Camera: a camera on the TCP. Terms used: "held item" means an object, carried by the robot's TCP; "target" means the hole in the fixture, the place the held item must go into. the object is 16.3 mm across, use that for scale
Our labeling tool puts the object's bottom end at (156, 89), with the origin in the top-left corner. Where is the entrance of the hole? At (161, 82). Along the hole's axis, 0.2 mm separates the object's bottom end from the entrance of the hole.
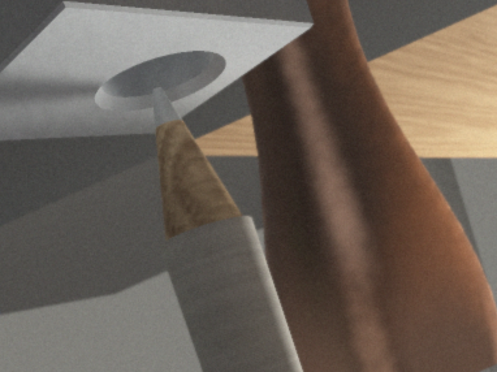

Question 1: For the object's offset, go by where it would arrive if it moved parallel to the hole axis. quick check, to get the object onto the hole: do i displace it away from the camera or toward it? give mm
toward the camera, 2 mm
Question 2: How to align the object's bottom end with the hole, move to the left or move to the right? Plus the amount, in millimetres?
right, 1 mm
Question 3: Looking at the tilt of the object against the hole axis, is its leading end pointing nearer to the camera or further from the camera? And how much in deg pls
0°
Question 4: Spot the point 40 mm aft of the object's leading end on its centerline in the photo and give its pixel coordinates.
(235, 320)
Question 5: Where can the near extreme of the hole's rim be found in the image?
(154, 62)
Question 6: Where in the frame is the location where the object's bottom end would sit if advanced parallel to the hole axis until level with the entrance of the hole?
(156, 88)
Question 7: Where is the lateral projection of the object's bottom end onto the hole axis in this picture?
(161, 83)
